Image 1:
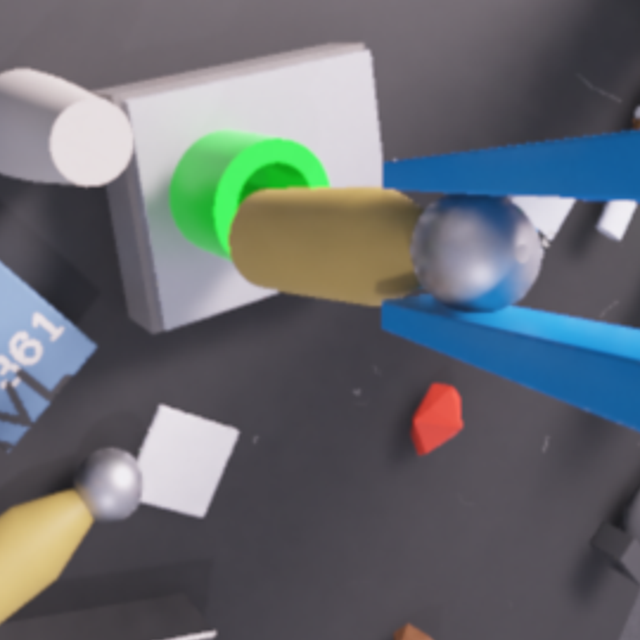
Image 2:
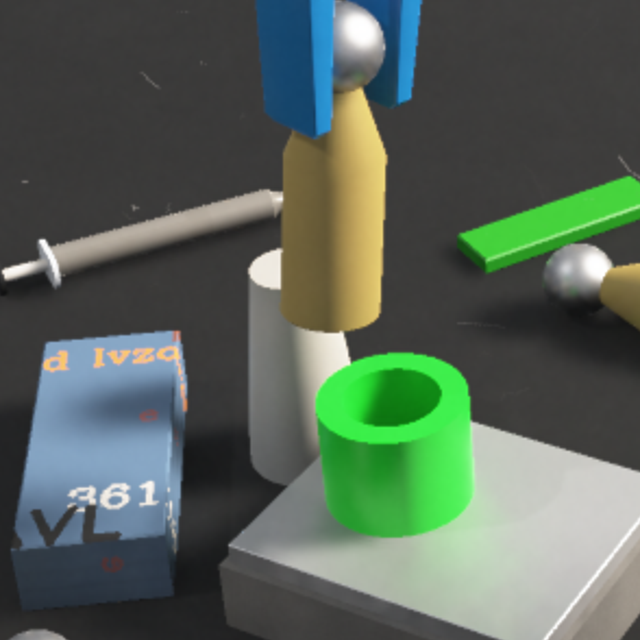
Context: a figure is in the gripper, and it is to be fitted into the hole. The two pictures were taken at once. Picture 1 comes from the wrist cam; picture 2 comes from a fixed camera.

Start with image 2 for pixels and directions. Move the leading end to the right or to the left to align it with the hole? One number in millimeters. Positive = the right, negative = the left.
12.2
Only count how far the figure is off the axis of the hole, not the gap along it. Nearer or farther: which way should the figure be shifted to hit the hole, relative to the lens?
Nearer
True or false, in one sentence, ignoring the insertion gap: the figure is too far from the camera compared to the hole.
True, it is too far from the camera.
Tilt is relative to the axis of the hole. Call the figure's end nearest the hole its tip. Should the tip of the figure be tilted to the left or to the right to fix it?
The tip should be tilted to the right.
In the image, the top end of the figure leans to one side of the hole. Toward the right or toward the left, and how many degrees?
Toward the right, 7°
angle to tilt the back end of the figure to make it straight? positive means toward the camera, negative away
+6°
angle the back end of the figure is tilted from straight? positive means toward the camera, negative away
-6°
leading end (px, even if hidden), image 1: (270, 239)
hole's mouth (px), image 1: (275, 206)
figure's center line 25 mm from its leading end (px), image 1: (333, 242)
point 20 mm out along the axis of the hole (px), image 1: (319, 219)
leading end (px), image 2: (330, 311)
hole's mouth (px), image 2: (391, 397)
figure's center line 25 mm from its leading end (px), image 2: (333, 212)
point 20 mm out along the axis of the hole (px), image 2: (385, 325)
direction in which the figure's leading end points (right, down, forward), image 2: [-0.06, 0.93, 0.36]
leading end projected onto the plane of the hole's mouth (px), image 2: (337, 383)
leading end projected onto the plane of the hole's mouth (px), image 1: (227, 223)
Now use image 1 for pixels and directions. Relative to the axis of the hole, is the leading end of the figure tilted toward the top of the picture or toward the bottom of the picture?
down
